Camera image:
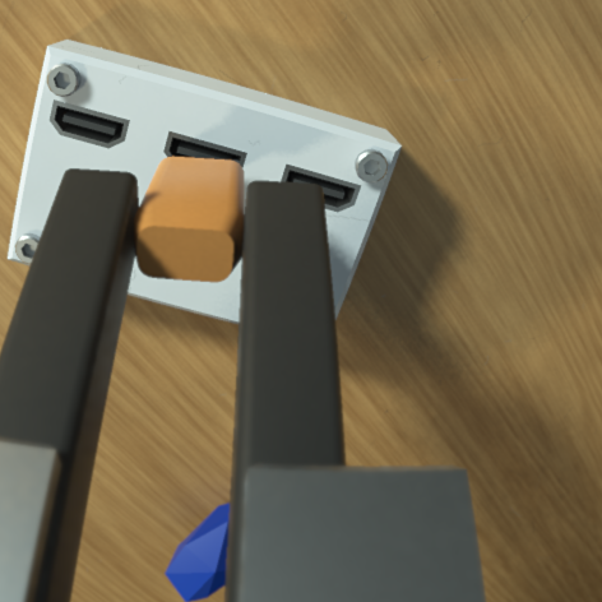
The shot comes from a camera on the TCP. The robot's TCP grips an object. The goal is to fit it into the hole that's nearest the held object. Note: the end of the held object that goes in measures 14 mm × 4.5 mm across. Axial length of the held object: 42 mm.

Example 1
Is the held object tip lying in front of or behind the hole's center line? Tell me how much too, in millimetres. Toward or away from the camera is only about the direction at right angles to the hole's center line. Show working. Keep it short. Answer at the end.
Tip at (203,168), hole at (203,157)
Gap along the axis ≈ 3.8 mm
Pushed straight in, it lands at (204,163)
Its miss has a component of 5.4 px away from the viewer
Scale that way ≈ 4.72 px/mm
Offset = 5.4 / 4.72 = 1.1 mm
Final answer: behind, 1.1 mm

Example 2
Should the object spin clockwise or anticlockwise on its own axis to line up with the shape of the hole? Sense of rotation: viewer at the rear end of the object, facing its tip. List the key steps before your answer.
Across its tip, its midline runs from (168,166) to (238,171)
Matched to the hole, that would run from (169,159) to (237,178)
So it's rolled about 12° anticlockwise
Final answer: clockwise

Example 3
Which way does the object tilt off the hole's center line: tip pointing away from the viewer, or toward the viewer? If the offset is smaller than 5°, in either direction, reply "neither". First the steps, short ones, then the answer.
Tip at (203,168)
30 mm back along its center line: (191,222)
If it were straight, that would be at (191,222)
The difference has a component of 0.0 px toward the viewer
At about 6.02 px/mm, that's 0.0 / 6.02 = 0.0 mm
Its rear end leans asin(0.0 / 30) = 0° that way
Final answer: neither

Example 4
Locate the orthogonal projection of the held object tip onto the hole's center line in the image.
(202,162)
